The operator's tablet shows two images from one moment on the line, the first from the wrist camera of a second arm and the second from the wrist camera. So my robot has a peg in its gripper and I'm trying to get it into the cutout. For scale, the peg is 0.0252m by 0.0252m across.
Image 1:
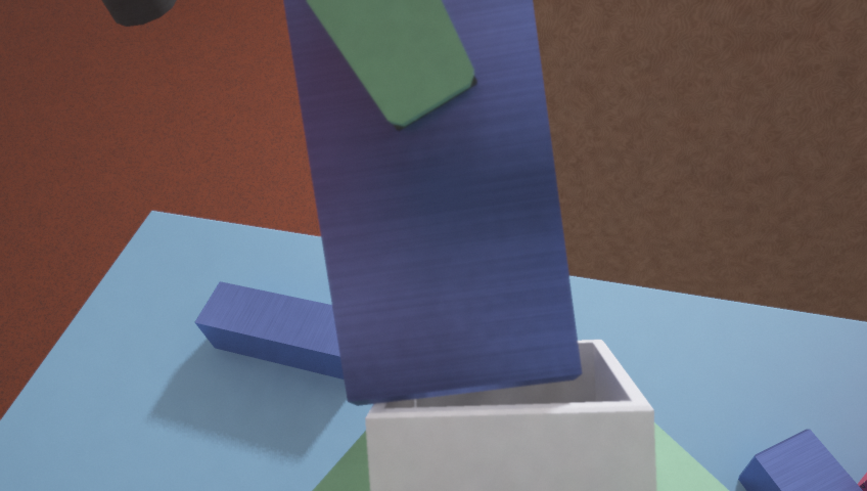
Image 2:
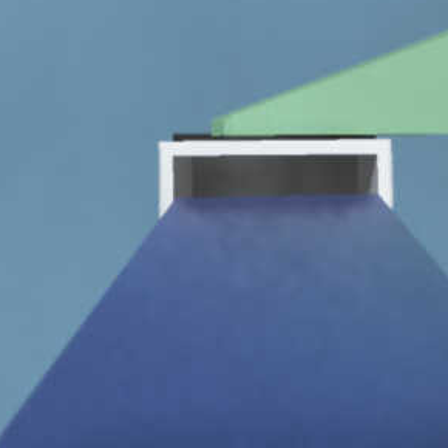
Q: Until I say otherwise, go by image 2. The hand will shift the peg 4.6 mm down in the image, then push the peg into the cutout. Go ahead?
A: Not yet. That move goes the wrong way. Swing the peg's tail end 5 degrees up in the image, pivoting on its tip. Shift the peg 4.6 mm up in the image. Then push it straight in.
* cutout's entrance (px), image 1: (503, 370)
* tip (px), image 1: (467, 364)
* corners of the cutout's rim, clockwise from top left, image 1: (414, 349), (593, 342), (632, 401), (383, 408)
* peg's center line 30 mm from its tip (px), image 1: (432, 126)
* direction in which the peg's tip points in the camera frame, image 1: [0.15, 0.99, 0.07]
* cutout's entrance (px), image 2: (275, 257)
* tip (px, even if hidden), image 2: (279, 295)
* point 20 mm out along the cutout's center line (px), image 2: (276, 279)
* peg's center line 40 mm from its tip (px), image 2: (282, 410)
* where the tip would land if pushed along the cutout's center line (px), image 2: (279, 294)
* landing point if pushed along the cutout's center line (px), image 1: (467, 372)
